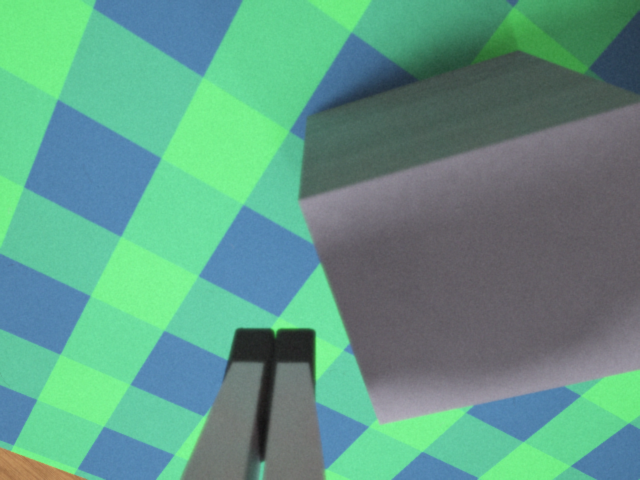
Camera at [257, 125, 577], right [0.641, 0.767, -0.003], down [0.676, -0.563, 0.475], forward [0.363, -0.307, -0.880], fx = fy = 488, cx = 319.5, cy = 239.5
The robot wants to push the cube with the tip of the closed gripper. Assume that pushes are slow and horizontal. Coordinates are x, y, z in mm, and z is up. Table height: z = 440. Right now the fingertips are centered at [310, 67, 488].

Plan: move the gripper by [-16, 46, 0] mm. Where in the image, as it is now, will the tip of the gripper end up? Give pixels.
[397, 187]

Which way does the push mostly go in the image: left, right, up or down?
up

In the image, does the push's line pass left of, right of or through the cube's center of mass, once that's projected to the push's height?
Left of it

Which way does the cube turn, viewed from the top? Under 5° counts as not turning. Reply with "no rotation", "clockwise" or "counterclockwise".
clockwise
